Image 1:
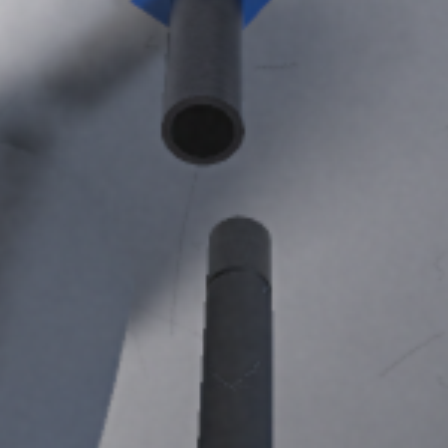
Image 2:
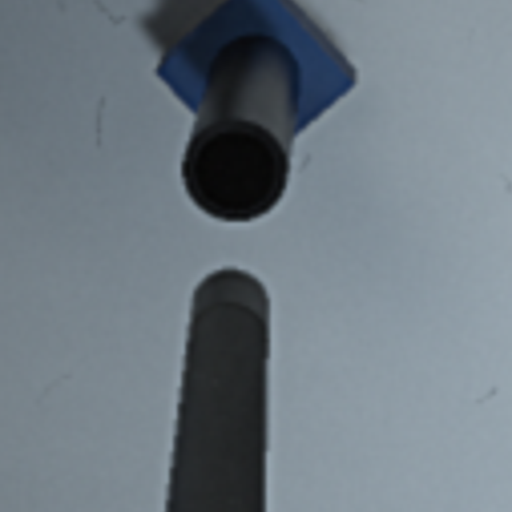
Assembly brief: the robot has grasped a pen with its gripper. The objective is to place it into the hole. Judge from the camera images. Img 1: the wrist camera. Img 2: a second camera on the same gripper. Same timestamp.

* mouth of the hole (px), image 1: (202, 131)
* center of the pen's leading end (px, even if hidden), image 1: (240, 237)
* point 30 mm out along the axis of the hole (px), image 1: (198, 273)
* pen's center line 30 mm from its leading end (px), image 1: (236, 413)
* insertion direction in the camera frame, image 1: [0.15, -0.52, 0.84]
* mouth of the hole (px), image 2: (235, 170)
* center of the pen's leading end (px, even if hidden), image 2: (230, 302)
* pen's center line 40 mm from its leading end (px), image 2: (217, 477)
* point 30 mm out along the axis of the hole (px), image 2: (215, 264)
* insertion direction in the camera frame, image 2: [0.07, -0.22, 0.97]
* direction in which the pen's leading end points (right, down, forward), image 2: [0.03, -0.21, 0.98]
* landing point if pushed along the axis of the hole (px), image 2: (246, 218)
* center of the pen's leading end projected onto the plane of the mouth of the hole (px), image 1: (239, 118)
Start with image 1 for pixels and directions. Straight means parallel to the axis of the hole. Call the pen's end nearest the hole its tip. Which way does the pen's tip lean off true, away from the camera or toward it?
Away
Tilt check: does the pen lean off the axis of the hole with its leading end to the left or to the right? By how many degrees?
right, 1°
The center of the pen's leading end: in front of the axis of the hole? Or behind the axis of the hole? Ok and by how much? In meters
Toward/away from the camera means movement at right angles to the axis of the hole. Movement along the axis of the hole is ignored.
in front, 0.0020 m
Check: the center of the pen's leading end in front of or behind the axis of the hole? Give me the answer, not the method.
in front
